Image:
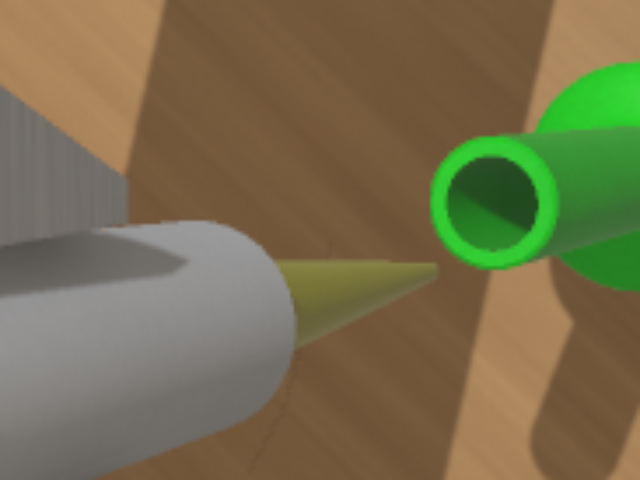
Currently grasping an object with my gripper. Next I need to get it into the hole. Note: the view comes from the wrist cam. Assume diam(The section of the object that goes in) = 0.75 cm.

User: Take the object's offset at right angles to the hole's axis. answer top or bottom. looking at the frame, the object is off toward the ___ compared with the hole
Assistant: bottom
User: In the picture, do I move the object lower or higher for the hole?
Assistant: Move it higher in the picture.
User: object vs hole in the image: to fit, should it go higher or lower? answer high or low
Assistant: high
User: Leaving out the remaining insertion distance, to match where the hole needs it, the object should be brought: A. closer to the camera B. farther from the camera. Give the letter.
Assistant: A
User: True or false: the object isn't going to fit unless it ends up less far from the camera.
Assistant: True
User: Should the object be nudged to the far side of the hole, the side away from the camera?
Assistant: No
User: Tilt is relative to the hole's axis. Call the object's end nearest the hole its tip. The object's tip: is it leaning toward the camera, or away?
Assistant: away
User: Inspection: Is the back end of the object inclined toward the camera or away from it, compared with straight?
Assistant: The back end is inclined 3° toward the camera.
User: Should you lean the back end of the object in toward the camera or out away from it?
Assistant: away
